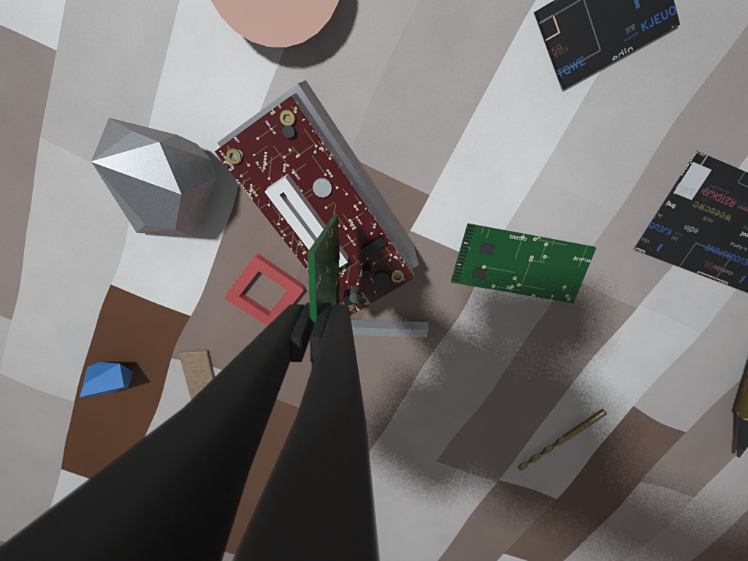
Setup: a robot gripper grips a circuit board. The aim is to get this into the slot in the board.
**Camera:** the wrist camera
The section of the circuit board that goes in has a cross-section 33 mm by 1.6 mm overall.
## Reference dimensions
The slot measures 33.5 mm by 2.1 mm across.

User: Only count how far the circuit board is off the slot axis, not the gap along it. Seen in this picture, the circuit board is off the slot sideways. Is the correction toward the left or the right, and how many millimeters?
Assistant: Toward the left, 13.4 mm

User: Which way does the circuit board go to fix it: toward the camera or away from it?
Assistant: Toward the camera, 2.1 mm.

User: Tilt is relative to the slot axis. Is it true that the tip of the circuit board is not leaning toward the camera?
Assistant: Yes

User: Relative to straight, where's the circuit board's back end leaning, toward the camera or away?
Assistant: It's leaning toward the camera.

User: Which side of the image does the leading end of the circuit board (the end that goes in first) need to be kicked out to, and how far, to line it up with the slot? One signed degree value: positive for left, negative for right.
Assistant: 4°

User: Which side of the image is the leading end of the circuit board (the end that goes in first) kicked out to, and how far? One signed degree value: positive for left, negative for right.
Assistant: -4°

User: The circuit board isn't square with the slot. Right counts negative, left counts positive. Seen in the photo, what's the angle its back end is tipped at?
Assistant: 4°

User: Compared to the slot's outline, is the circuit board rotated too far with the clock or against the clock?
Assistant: with

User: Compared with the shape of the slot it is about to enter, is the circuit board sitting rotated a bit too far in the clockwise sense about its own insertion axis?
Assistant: Yes
